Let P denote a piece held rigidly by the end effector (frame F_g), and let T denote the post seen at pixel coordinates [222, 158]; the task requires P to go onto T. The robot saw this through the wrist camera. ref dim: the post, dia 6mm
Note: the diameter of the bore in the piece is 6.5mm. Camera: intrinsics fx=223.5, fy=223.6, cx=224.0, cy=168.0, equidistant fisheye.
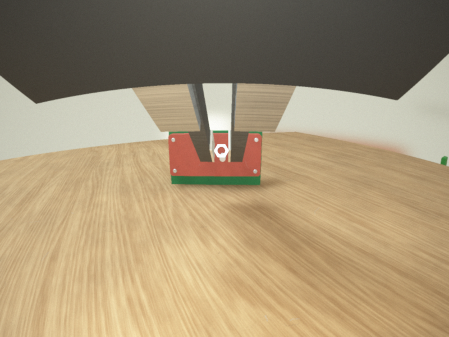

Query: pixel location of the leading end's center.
[221, 150]

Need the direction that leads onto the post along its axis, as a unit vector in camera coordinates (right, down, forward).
[0.02, -0.27, 0.96]

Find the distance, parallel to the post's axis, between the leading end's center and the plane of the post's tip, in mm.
Unclear from nearly end-on: probably 24 to 46 mm. A look from the side would settle it.

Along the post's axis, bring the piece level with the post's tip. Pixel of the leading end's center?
[222, 144]

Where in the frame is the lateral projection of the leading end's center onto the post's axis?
[221, 167]

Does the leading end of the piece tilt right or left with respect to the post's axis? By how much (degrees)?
Unclear from this view: somewhere between 6° left and 38° right. I'd look again from closer, or from another side.

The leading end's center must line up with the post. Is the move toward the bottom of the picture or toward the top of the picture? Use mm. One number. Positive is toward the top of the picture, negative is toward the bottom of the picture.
-14

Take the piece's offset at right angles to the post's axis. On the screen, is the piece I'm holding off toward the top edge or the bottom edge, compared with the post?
top

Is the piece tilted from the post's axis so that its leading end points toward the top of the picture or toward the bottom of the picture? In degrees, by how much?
Hard to tell from this view: somewhere between 6° up and 38° down. I'd look again from closer, or from another side.
